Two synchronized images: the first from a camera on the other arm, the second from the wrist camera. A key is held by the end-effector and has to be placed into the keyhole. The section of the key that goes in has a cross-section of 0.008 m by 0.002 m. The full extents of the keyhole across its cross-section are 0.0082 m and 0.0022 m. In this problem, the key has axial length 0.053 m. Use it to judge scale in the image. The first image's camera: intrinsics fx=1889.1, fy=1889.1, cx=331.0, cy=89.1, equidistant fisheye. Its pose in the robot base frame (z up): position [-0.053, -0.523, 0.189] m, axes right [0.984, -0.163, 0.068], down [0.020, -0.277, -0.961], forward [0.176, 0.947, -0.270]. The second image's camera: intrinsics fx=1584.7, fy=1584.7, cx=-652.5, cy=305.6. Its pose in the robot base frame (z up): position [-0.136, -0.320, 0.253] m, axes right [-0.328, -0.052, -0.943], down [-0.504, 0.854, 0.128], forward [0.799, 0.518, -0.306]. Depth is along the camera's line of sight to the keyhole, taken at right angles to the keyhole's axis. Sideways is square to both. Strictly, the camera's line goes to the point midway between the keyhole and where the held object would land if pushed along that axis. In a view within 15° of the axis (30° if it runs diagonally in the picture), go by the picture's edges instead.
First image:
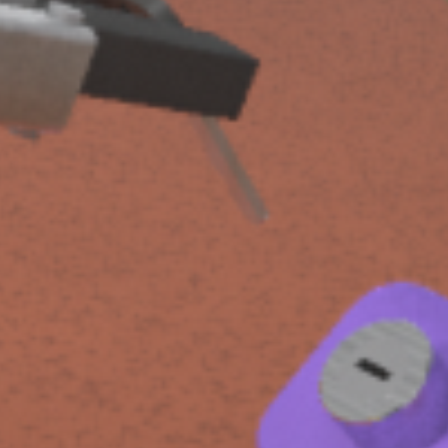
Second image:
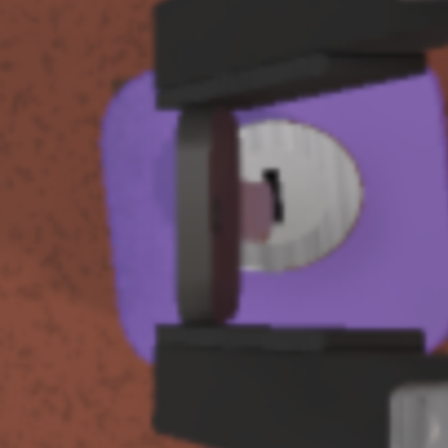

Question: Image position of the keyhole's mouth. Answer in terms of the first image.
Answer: [373, 369]
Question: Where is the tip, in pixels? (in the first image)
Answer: [258, 220]
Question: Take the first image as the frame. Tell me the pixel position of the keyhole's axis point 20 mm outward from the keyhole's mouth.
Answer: [324, 306]
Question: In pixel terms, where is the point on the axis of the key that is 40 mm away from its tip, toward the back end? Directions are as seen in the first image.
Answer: [159, 47]
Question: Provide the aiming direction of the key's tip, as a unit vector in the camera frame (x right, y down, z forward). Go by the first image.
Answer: [0.35, 0.69, 0.63]
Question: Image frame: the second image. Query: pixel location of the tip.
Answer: [263, 216]
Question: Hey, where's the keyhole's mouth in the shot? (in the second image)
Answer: [273, 196]
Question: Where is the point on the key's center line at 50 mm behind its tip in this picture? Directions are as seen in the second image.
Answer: [197, 216]
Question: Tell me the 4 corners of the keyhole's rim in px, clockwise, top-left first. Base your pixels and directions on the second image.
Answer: [261, 169], [279, 167], [285, 223], [267, 225]
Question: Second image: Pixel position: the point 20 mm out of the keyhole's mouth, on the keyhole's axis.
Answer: [270, 201]
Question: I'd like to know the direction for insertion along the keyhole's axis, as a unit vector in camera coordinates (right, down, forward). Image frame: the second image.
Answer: [0.52, -0.09, 0.85]
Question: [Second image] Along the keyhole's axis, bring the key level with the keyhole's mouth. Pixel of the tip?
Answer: [271, 203]
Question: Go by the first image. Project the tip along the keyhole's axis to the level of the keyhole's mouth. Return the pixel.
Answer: [371, 366]
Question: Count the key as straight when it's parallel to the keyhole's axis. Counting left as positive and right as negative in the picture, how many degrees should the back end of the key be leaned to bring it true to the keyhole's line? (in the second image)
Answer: -5°
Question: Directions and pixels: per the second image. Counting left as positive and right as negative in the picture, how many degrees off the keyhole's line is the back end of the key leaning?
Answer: 5°
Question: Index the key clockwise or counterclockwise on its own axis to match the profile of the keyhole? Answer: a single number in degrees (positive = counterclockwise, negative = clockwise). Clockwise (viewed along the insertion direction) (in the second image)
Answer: 5
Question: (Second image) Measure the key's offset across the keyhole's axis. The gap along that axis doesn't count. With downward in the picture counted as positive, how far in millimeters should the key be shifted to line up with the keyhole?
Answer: -1.0 mm
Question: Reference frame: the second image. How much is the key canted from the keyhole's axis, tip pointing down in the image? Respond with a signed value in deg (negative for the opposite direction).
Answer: 2
